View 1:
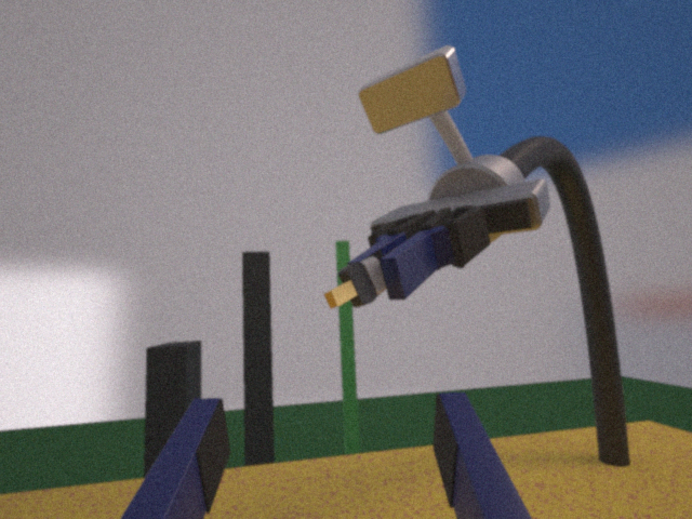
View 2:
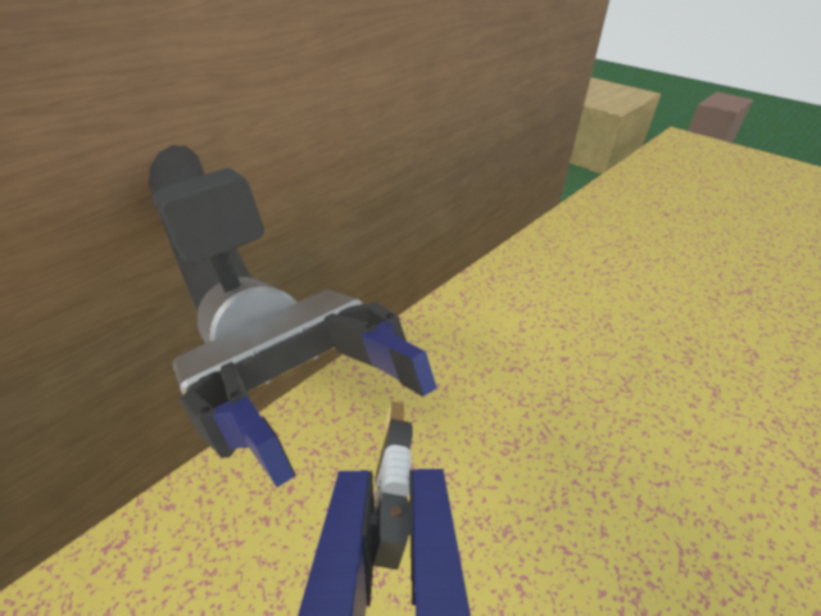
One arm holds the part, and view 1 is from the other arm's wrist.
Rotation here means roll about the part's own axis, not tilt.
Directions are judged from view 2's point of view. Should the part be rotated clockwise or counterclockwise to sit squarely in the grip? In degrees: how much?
Counterclockwise, 15 degrees

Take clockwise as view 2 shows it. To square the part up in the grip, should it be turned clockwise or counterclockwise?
Counterclockwise

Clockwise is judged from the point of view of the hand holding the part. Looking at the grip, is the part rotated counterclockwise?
No

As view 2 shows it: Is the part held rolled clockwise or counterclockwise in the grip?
Clockwise
